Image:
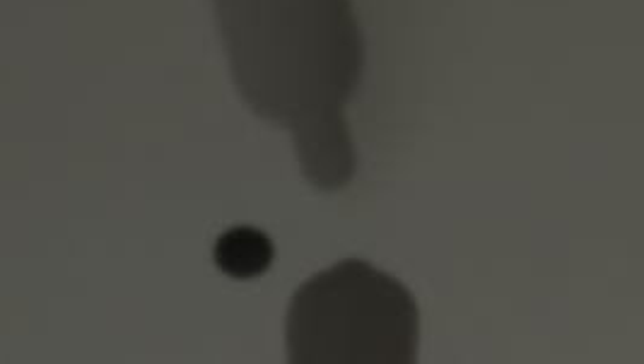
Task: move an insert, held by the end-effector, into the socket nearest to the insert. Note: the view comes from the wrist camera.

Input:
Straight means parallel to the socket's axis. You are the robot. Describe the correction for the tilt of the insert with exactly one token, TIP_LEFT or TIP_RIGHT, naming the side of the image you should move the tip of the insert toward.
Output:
TIP_LEFT

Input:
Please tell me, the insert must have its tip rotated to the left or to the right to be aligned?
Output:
To the left.

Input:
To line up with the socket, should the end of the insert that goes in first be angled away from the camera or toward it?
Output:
away

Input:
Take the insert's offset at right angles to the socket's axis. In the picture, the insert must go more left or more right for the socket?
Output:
More left
